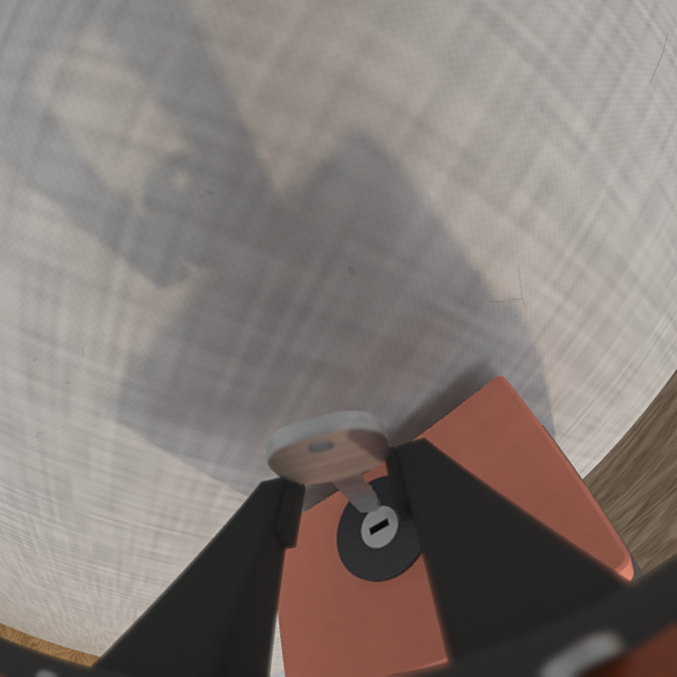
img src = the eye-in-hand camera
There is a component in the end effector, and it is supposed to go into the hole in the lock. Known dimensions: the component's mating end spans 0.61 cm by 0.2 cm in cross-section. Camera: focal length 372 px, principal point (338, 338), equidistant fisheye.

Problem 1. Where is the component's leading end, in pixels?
(372, 508)
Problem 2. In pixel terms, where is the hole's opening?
(379, 526)
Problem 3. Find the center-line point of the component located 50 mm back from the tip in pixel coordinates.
(315, 432)
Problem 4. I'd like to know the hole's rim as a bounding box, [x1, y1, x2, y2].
[369, 517, 389, 535]
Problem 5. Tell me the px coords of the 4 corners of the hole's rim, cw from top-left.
(369, 528), (387, 517), (389, 525), (370, 535)
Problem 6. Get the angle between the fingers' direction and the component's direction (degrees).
52°
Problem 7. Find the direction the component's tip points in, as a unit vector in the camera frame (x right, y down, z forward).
[0.25, 0.62, 0.75]
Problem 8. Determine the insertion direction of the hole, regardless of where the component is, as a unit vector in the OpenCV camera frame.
[0.66, 0.57, 0.49]
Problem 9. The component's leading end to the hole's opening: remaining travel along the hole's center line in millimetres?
4.4 mm
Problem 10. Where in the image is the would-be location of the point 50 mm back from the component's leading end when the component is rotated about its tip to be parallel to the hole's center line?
(212, 424)
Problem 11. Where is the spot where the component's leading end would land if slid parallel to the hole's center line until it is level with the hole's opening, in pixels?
(382, 512)
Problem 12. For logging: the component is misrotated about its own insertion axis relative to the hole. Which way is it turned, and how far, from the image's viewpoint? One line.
clockwise 7 degrees
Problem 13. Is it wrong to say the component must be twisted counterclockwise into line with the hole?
No
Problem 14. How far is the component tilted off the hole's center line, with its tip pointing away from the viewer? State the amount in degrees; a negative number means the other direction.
+28
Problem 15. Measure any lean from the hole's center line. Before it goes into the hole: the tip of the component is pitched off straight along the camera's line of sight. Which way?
Away from the lens
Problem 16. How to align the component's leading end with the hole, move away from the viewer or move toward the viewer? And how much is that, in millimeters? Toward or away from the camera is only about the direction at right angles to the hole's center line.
Toward, 1.0 mm
